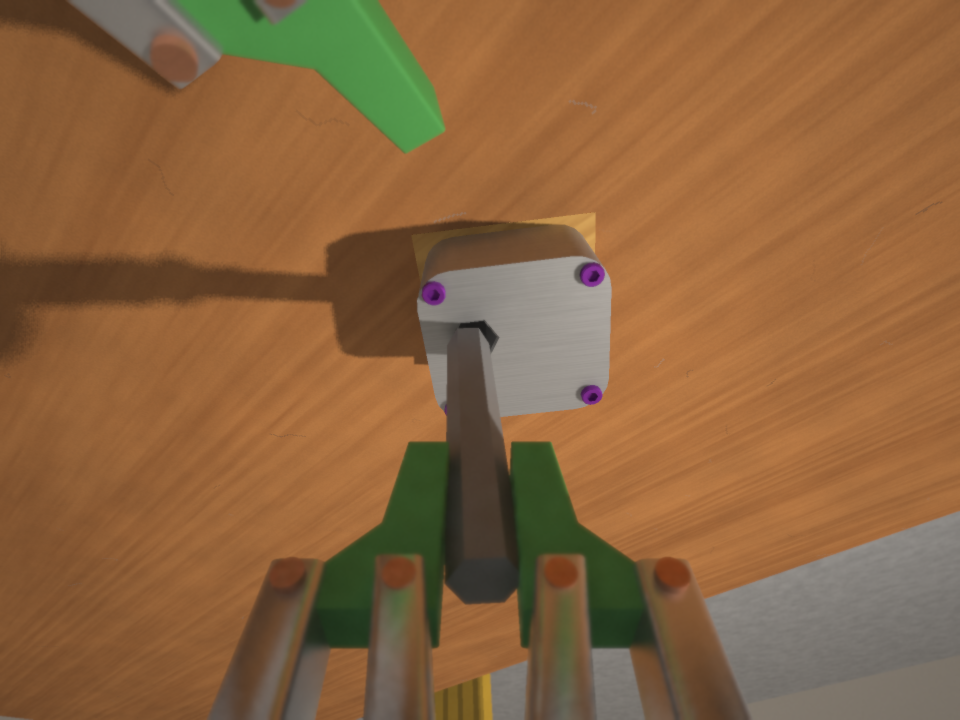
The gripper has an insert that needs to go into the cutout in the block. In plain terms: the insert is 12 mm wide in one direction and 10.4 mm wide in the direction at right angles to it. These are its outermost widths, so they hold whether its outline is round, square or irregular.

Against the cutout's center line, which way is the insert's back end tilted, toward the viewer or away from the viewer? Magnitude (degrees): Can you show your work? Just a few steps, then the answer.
If it were straight, the insert would be seen about 30° from end-on
It's seen about 27° from end-on
Its back end leans 30 - 27 = 3° toward the viewer, so its tip points away from the viewer
Answer: 3° toward
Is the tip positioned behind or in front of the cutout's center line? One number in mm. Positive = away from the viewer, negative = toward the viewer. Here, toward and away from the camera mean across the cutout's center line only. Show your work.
Tip at (468, 344), cutout at (474, 340)
Gap along the axis ≈ 2.9 mm
Pushed straight in, it lands at (468, 339)
Its miss has a component of 0.9 px toward the viewer
Scale that way ≈ 3.0 px/mm
Offset = 0.9 / 3.0 = 0.3 mm
Answer: -0.3
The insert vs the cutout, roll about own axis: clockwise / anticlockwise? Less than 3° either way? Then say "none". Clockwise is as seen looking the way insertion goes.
clockwise
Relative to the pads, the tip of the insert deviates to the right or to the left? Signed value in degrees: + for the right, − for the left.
-3
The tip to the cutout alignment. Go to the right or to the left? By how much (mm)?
1.8 mm right
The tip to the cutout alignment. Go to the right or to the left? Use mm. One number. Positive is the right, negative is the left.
1.8
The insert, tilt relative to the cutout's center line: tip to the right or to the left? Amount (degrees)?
2° left
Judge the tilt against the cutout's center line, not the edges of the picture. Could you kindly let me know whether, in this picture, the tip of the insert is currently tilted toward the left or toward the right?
The tip is tilted toward the left.
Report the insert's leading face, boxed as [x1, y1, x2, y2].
[448, 327, 487, 360]
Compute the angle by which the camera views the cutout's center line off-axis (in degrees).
29
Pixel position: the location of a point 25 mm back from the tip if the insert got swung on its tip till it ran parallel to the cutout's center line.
(468, 395)
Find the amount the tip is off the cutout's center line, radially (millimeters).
1.9
